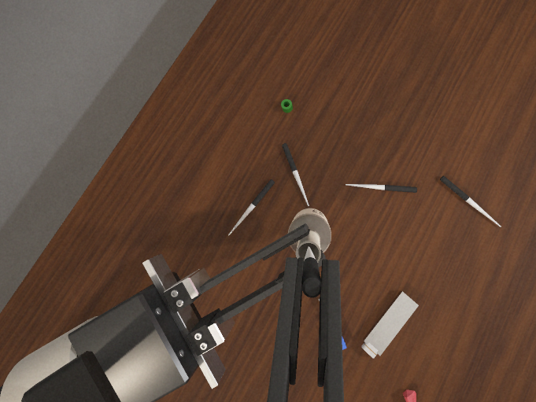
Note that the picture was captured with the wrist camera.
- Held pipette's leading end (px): (308, 247)
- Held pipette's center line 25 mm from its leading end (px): (309, 254)
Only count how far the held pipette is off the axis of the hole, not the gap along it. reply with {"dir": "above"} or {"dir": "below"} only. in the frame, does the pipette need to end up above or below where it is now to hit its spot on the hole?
{"dir": "below"}
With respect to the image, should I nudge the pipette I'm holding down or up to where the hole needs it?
down
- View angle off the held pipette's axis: 9 degrees
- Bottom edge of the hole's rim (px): (308, 264)
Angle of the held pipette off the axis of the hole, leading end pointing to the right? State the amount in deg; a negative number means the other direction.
-1
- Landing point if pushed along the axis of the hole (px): (309, 244)
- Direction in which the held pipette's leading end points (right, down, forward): [0.00, 0.06, 1.00]
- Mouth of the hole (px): (308, 253)
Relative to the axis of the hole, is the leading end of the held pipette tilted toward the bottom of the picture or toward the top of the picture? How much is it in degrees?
1 degree down
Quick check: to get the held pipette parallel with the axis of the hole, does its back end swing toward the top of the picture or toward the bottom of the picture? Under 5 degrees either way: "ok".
ok
